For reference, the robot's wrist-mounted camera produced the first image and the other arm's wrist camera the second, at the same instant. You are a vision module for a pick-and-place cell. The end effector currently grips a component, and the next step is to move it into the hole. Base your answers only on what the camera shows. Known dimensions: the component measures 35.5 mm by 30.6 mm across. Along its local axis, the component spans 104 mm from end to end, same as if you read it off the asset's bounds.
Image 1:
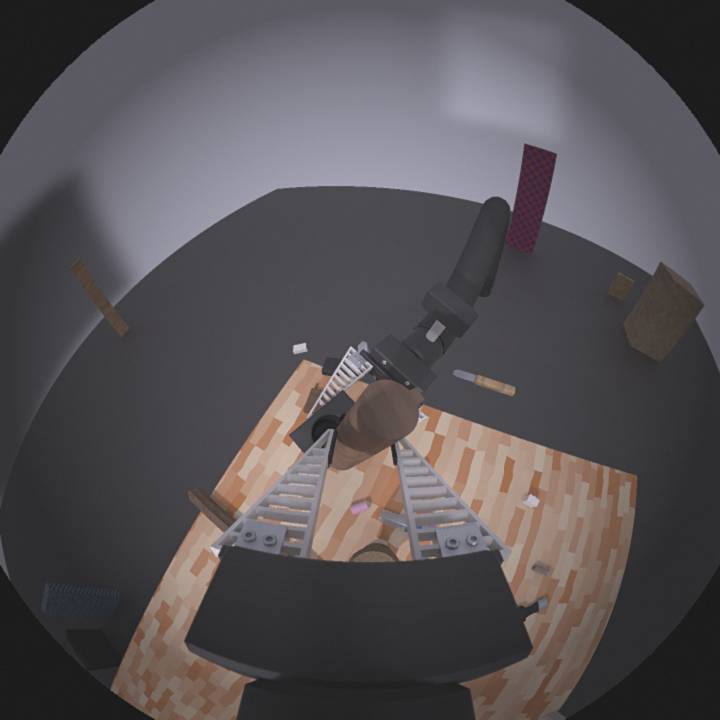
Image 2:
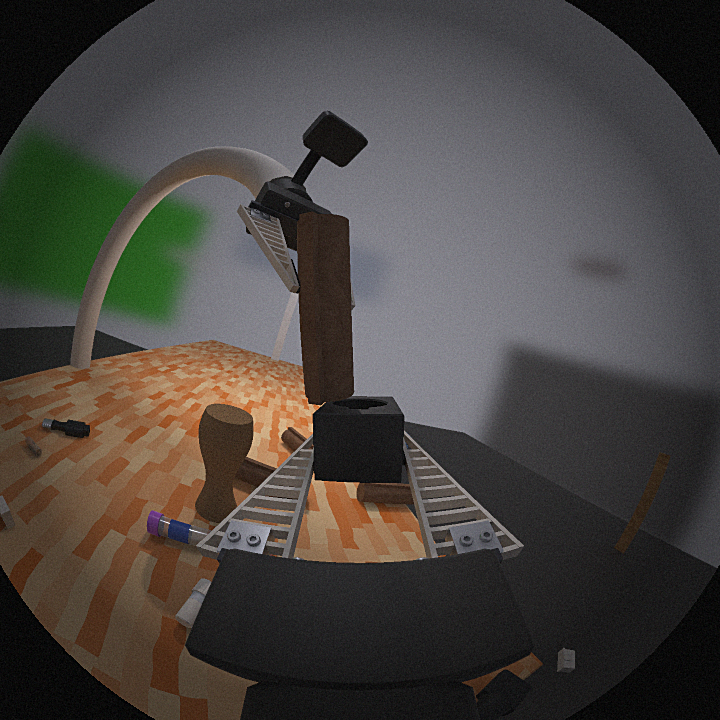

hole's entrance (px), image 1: (330,432)
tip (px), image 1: (341,452)
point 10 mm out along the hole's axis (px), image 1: (330,431)
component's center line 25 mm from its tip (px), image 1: (349,446)
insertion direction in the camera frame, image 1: [-0.10, 0.41, 0.91]
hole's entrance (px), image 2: (359,402)
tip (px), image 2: (329,392)
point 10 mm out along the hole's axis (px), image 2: (360,385)
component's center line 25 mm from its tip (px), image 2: (327,353)
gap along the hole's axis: 4.9 mm
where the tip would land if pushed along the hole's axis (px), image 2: (329,400)
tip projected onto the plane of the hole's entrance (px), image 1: (341,452)

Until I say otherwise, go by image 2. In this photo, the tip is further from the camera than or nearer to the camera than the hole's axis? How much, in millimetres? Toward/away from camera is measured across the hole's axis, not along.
further, 7.0 mm

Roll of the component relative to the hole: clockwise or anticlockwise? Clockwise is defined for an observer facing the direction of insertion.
clockwise

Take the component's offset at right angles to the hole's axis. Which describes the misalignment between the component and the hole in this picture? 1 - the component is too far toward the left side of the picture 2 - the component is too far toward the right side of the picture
1

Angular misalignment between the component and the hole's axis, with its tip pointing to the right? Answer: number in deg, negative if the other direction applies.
3

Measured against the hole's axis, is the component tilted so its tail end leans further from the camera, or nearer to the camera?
nearer

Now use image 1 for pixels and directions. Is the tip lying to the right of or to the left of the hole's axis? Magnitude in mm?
right, 9.5 mm

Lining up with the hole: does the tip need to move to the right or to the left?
left
